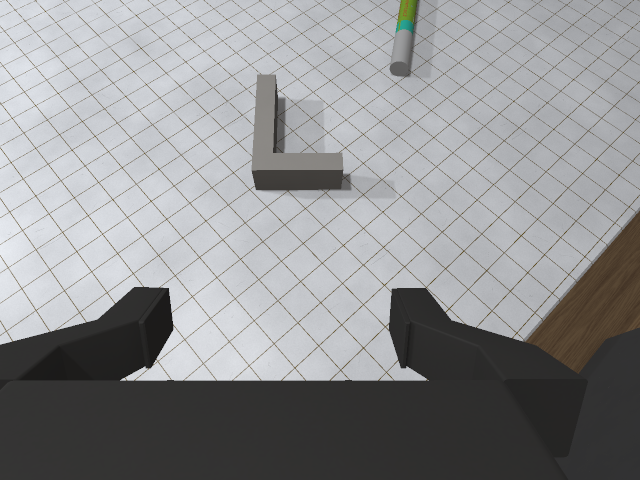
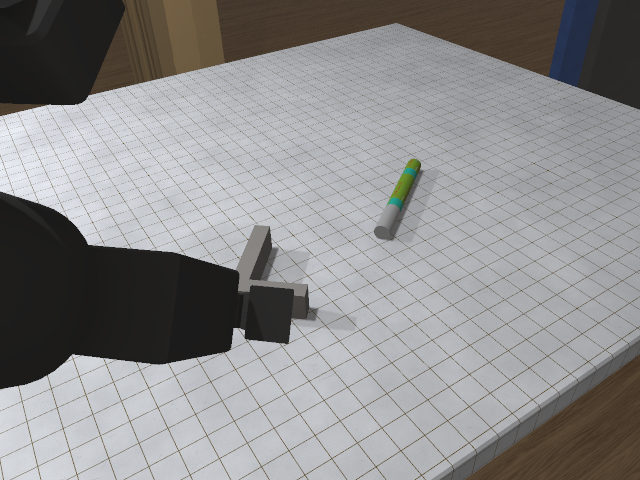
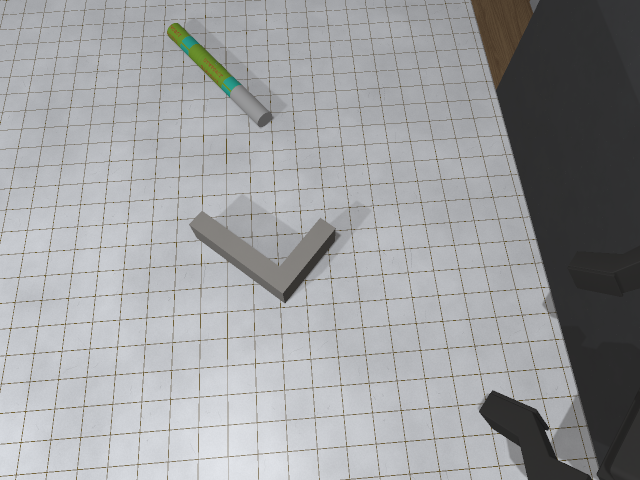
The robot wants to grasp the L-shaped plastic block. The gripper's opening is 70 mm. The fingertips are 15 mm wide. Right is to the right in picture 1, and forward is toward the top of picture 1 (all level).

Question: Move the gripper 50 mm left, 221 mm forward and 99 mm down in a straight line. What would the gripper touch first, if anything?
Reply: Nothing
